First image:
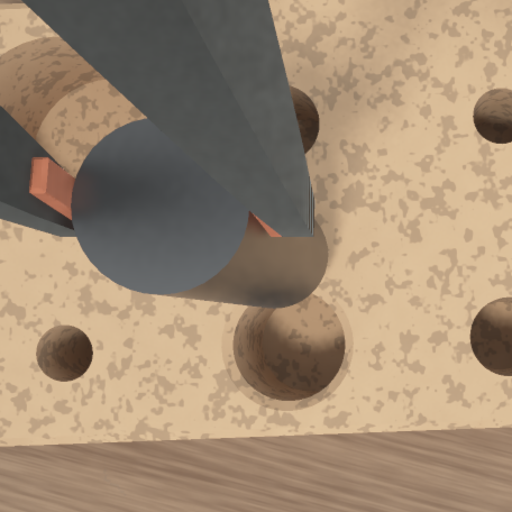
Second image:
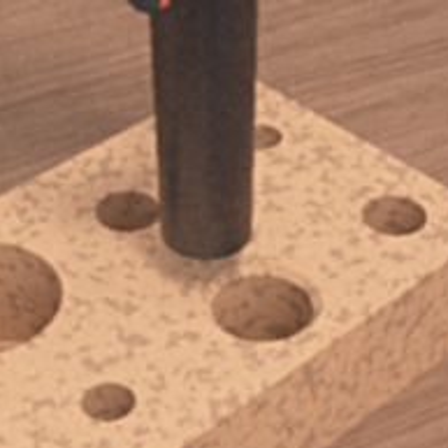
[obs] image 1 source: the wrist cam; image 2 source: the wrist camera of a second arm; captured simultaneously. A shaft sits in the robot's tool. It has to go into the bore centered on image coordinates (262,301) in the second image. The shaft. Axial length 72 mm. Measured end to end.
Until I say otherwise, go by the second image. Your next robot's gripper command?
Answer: Shift the shaft 1.3 cm right and 1.3 cm to the near side. Then guide it straight in.
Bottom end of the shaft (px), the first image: (274, 254)
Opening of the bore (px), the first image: (287, 344)
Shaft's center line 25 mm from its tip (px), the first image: (246, 243)
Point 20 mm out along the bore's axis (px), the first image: (268, 346)
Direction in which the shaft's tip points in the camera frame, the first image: [-0.01, 0.02, 1.00]
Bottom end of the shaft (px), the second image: (206, 230)
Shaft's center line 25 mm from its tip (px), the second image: (205, 137)
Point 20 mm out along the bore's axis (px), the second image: (264, 231)
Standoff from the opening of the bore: 1.0 cm
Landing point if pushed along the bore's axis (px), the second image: (207, 265)
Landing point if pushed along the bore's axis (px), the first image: (283, 258)
